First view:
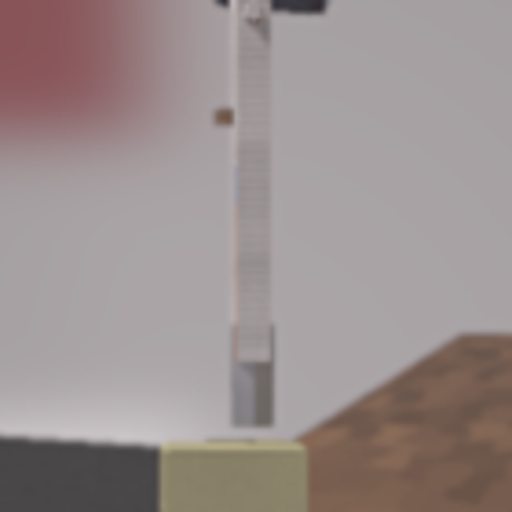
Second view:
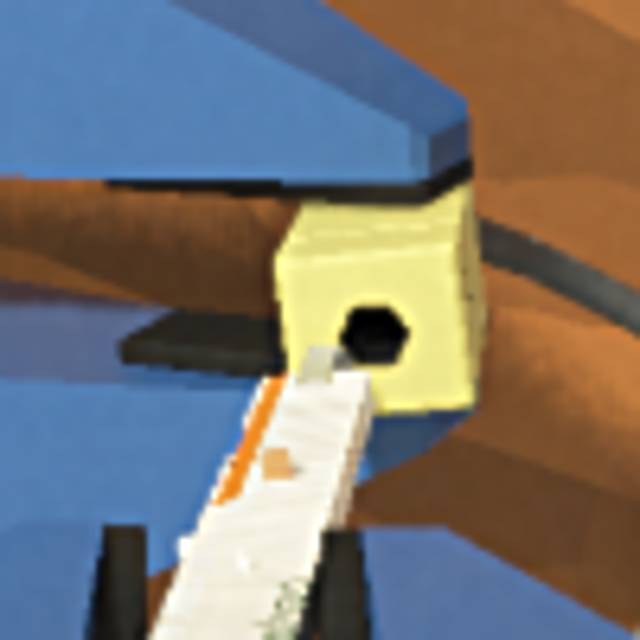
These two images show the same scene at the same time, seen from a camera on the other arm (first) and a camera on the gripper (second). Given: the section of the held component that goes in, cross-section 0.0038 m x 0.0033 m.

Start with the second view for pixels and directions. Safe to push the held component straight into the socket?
Not yet. Shift the held component 2.3 mm right and 2.7 mm toward the camera. Then slide it straight in.
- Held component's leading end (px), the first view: (251, 426)
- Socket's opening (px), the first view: (229, 442)
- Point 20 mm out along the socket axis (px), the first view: (228, 193)
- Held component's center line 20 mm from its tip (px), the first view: (250, 170)
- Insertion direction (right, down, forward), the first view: [0.01, 1.00, 0.07]
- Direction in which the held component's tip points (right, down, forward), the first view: [0.01, 1.00, 0.07]
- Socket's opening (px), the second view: (374, 336)
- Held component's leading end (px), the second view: (326, 369)
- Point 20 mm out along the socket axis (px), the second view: (345, 436)
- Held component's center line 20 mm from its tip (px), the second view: (290, 474)
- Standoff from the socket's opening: 1.3 mm
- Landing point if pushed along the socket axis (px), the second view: (328, 363)
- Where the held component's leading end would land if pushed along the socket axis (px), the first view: (251, 443)
